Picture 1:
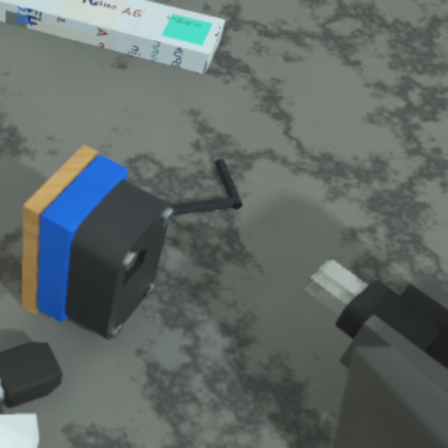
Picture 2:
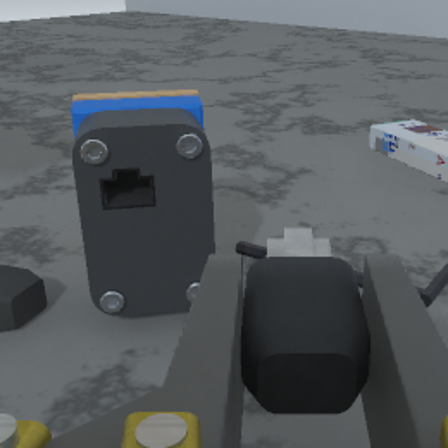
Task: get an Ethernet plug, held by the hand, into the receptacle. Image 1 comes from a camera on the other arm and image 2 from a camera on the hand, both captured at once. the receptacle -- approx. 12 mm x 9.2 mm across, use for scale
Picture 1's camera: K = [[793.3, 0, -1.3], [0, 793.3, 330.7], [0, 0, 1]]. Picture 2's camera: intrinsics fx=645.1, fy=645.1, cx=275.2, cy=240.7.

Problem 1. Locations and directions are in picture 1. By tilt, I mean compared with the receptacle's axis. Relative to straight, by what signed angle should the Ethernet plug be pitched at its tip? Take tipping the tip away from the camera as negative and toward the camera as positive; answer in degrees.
+8°
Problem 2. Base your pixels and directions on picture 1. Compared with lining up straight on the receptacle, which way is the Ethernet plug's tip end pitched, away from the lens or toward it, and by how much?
Away from the lens, 8°
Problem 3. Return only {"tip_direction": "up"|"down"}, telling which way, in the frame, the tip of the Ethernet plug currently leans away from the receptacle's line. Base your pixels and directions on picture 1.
{"tip_direction": "up"}
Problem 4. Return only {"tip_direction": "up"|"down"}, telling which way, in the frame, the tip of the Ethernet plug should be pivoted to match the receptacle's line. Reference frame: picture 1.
{"tip_direction": "down"}
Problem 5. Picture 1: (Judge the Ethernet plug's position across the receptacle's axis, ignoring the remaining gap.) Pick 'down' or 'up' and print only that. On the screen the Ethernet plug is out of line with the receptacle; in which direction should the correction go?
down
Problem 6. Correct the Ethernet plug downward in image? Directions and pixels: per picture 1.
Yes
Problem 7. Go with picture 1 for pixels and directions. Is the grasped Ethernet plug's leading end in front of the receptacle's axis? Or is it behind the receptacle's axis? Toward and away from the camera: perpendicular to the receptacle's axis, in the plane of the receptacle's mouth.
behind
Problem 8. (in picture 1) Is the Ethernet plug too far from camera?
Yes
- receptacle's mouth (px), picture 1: (134, 266)
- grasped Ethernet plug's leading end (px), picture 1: (318, 274)
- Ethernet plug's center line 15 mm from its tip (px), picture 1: (355, 302)
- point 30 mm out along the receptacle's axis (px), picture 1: (212, 310)
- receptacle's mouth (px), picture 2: (128, 192)
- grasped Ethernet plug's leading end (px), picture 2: (297, 254)
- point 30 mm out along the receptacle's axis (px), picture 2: (130, 240)
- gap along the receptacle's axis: 51.5 mm
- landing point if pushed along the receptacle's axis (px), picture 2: (249, 171)
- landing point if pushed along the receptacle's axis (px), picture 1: (183, 205)
